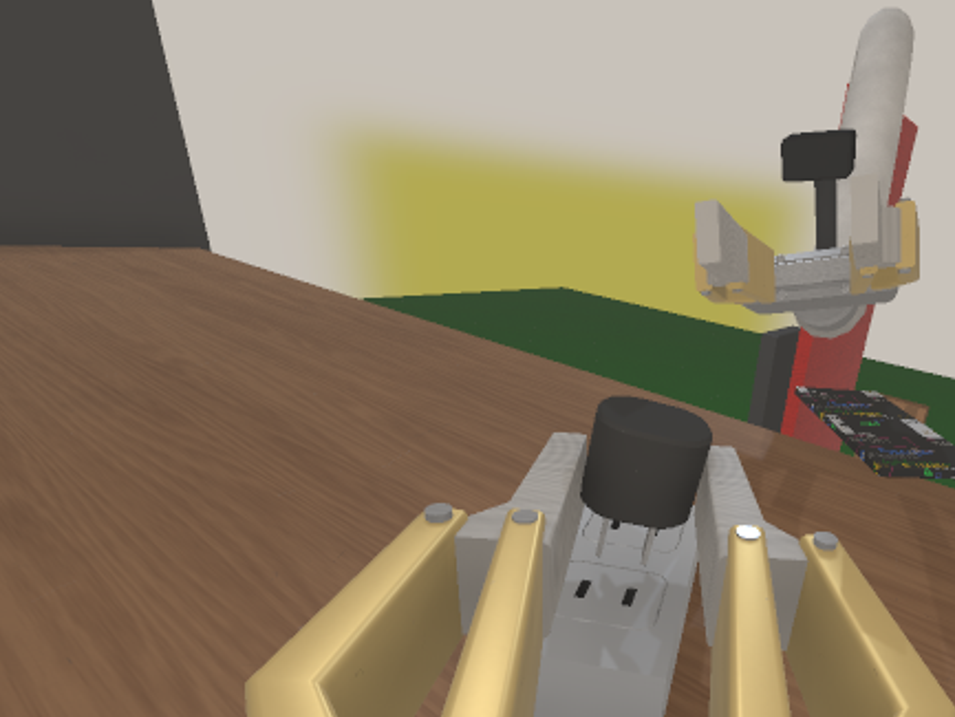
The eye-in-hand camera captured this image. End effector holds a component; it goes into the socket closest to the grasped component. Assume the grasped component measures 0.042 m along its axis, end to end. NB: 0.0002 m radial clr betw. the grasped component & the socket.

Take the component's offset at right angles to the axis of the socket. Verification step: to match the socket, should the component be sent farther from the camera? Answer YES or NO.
NO
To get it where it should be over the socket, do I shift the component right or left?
left
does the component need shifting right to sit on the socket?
no
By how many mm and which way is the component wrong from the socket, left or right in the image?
3.6 mm right
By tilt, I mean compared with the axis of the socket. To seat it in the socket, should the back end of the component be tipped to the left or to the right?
left
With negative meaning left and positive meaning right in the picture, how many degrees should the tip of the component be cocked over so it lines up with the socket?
9°
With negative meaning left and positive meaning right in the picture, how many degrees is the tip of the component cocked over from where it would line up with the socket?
-9°
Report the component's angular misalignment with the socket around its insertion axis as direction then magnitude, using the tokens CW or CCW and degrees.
CCW 10
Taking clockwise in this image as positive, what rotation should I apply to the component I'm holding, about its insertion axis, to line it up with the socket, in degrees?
+10°
